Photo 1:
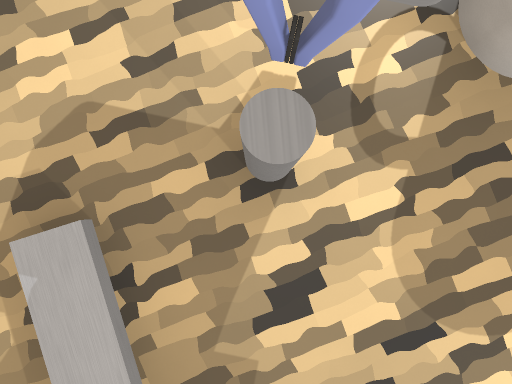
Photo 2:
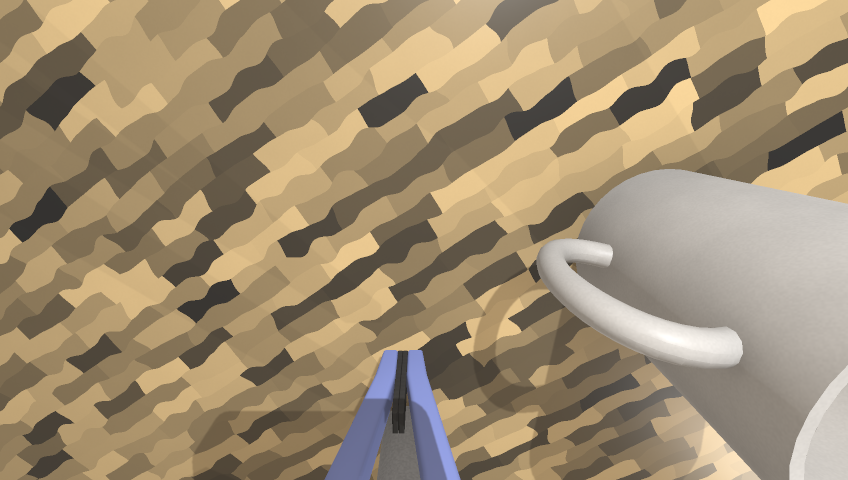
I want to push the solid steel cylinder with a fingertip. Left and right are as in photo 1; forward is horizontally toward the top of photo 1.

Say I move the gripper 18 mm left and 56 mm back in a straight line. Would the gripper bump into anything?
Yes.
